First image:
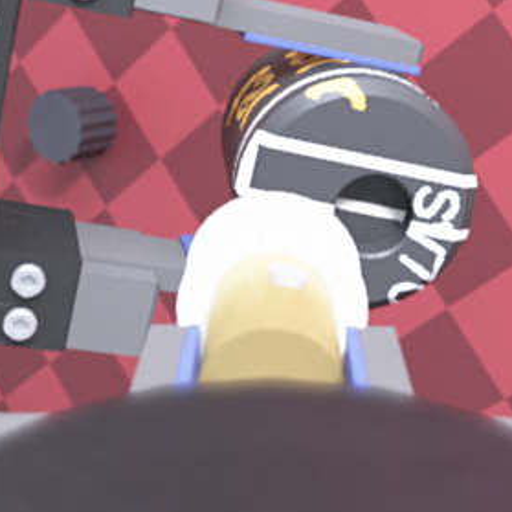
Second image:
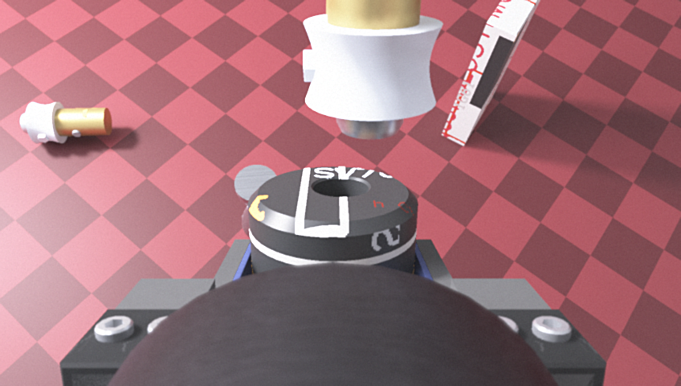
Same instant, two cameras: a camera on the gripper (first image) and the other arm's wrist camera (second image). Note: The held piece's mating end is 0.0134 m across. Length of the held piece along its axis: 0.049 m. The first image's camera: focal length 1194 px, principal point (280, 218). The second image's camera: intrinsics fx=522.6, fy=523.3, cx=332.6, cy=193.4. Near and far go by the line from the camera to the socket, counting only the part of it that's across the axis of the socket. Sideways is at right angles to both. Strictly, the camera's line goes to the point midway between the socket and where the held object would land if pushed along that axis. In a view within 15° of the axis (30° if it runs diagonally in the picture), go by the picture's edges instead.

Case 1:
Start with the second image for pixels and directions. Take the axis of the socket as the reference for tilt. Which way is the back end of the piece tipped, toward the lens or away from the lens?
Toward the lens

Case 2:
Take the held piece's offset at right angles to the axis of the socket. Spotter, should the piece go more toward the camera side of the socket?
No

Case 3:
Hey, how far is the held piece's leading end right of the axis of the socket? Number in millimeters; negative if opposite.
6.1

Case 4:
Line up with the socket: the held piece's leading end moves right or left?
left

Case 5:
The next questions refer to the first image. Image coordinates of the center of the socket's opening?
(373, 216)

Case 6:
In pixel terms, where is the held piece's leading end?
(272, 263)

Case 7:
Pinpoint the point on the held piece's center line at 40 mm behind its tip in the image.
(271, 367)

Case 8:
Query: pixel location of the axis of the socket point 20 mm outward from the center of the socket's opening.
(396, 254)

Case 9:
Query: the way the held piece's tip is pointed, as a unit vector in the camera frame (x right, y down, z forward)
[0.00, -0.27, 0.96]

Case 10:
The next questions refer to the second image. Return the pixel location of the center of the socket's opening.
(340, 186)

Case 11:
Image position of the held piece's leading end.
(369, 128)

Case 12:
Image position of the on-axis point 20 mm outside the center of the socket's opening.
(341, 105)

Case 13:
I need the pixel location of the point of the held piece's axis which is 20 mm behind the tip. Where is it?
(372, 26)

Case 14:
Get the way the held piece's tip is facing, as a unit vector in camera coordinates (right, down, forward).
[0.00, 0.89, 0.46]

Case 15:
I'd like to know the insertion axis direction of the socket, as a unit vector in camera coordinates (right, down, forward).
[0.00, 0.93, 0.37]

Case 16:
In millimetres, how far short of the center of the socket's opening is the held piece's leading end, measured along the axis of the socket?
19.0 mm

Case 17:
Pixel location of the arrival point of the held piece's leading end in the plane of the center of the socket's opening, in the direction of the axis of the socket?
(367, 215)

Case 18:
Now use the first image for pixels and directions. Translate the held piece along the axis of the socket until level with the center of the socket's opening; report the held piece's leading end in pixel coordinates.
(262, 226)

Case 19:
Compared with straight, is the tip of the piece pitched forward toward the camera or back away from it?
The tip is pitched back away from the camera.
